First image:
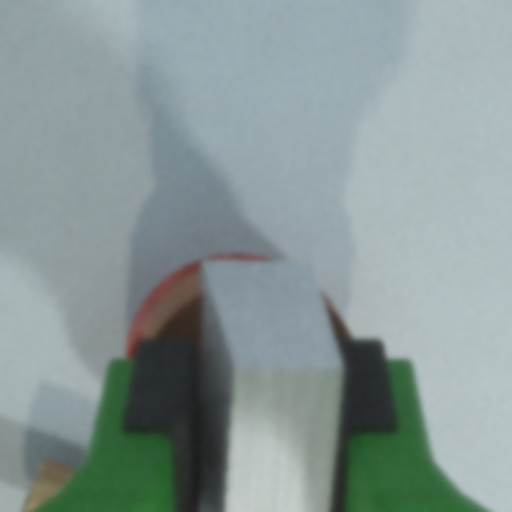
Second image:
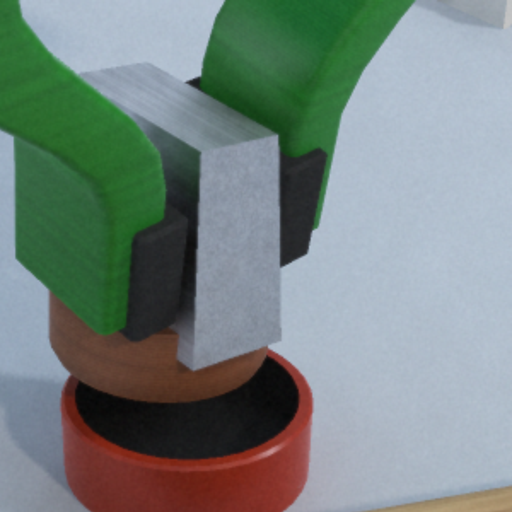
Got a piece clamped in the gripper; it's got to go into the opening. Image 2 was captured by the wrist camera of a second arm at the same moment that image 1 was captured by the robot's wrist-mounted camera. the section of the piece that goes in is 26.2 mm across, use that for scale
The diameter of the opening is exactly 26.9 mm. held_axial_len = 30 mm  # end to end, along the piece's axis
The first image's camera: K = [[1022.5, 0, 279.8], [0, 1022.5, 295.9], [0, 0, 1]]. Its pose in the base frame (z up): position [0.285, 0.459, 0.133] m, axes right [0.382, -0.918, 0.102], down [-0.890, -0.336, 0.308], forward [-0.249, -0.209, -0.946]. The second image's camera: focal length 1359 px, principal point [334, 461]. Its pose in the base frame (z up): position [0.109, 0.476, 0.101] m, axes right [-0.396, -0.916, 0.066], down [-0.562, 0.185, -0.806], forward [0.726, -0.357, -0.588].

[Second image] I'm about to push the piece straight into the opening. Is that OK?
Not yet. Swing the piece's tail end 3° left, pivoting on its leading end. Move the piece 3.5 mm right and 4.5 mm towards the camera. Then slide it straight in.
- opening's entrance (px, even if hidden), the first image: [239, 386]
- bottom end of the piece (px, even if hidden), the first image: [242, 356]
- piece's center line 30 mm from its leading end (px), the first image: [279, 476]
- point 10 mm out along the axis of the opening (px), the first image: [244, 419]
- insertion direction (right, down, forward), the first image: [-0.10, -0.31, 0.95]
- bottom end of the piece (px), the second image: [159, 346]
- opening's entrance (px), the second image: [188, 393]
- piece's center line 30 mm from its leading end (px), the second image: [172, 107]
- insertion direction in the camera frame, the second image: [-0.07, 0.81, 0.59]
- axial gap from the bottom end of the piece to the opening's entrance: 3.9 mm
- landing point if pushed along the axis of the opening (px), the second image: [159, 373]
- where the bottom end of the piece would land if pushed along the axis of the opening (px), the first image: [240, 345]
